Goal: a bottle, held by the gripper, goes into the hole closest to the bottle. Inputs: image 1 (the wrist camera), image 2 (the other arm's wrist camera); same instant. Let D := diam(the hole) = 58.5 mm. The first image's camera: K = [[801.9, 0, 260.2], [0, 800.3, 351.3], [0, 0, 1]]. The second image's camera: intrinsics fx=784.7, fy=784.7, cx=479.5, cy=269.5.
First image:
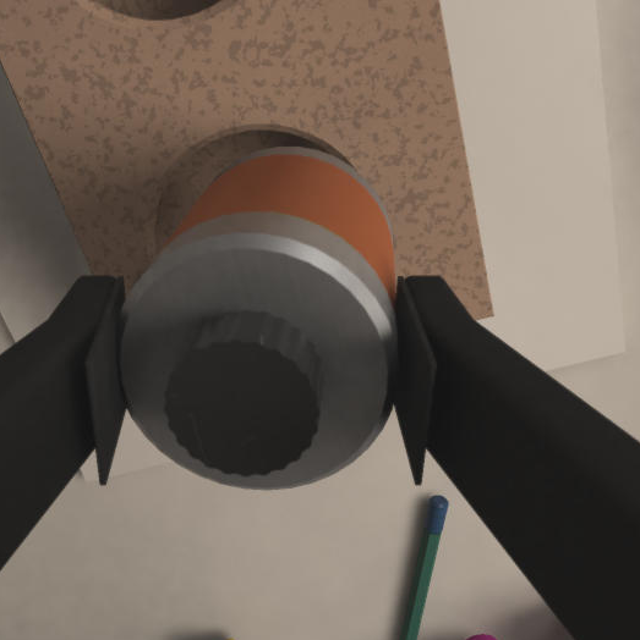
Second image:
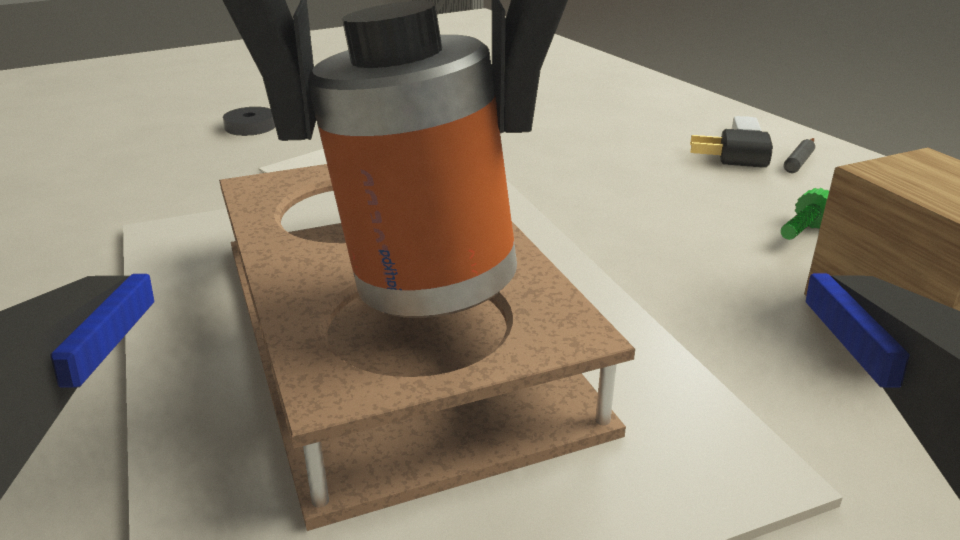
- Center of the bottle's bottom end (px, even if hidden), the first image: (290, 246)
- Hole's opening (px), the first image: (261, 240)
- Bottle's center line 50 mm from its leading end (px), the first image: (266, 326)
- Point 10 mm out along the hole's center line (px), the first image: (261, 254)
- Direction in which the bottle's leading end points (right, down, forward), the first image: [0.13, -0.44, 0.89]
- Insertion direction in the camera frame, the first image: [0.00, -0.49, 0.87]
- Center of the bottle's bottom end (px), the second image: (438, 278)
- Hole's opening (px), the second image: (416, 317)
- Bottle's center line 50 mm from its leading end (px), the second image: (410, 129)
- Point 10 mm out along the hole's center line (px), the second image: (415, 290)
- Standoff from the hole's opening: 12.3 mm
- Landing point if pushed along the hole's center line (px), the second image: (439, 310)
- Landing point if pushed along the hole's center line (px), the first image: (289, 229)
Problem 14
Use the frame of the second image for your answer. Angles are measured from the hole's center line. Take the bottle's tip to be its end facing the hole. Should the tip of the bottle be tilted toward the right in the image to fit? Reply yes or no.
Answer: no
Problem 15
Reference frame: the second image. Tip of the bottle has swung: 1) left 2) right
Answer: 2
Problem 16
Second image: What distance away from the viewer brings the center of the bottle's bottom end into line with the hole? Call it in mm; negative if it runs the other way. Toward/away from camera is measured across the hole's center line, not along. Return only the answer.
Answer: -3.3
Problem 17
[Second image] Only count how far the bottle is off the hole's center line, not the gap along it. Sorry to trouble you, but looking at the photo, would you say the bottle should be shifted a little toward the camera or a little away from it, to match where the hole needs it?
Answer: toward
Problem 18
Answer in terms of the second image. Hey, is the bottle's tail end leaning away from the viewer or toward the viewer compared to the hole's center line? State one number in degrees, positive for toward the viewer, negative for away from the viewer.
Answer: -3
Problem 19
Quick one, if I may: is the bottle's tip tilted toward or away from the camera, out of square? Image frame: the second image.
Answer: Toward
